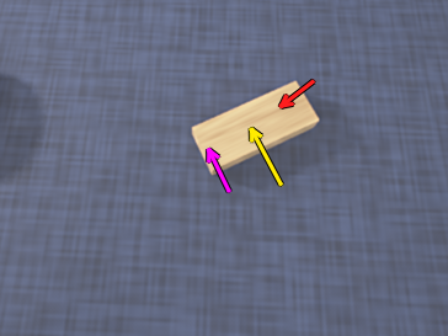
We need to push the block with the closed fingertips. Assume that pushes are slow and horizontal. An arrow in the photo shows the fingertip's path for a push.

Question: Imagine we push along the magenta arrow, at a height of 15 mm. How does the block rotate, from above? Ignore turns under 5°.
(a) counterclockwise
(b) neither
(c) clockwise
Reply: c

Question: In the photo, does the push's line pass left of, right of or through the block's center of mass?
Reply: Left of it

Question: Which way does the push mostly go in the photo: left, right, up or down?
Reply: up
